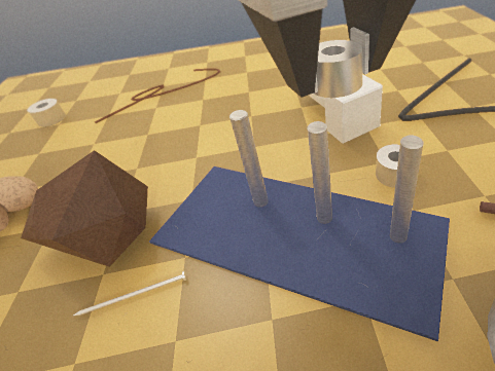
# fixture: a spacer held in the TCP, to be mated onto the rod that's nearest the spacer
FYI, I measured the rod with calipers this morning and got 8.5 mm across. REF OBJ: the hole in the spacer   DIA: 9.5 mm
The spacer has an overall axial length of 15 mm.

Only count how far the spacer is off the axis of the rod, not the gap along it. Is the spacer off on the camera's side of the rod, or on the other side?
the other side

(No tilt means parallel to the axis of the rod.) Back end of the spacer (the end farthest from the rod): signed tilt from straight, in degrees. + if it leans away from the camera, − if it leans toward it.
2°

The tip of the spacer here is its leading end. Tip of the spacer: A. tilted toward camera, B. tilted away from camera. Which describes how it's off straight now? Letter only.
A

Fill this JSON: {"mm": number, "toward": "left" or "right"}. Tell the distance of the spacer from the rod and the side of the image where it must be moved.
{"mm": 9, "toward": "left"}

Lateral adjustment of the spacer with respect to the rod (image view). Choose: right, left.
Left

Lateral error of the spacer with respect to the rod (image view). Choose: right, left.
Right
